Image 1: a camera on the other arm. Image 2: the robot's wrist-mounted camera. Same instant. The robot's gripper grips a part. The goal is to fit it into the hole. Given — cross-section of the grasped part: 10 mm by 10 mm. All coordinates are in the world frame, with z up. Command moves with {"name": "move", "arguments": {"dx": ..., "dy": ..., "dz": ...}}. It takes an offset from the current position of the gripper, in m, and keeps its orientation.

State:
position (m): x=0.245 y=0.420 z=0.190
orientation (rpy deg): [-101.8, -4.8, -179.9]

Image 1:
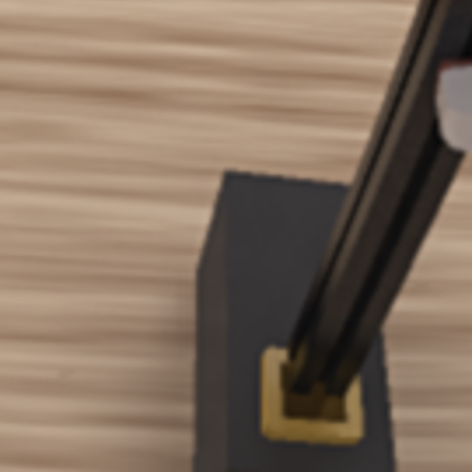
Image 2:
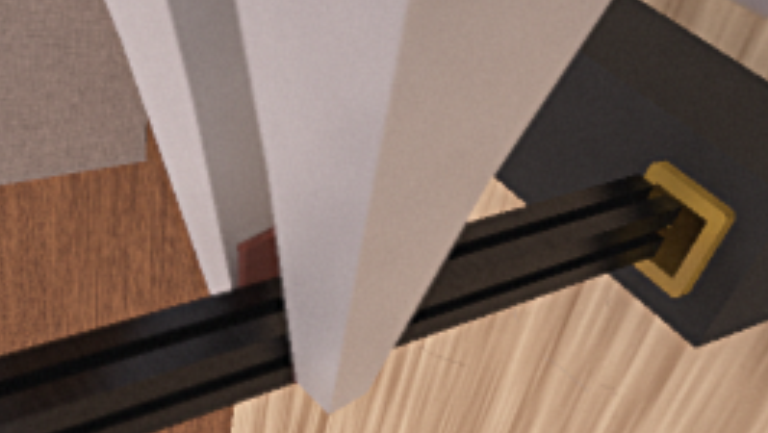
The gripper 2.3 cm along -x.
{"name": "move", "arguments": {"dx": -0.023, "dy": 0.000, "dz": 0.000}}
